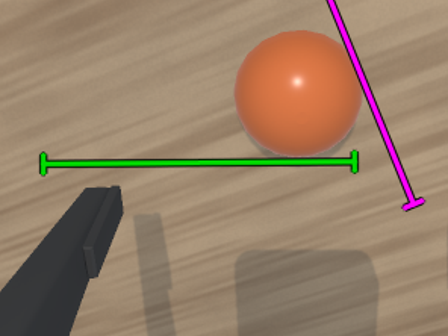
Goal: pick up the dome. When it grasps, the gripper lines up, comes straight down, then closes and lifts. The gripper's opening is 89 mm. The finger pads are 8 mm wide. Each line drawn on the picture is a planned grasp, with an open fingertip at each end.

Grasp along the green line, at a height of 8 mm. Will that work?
No
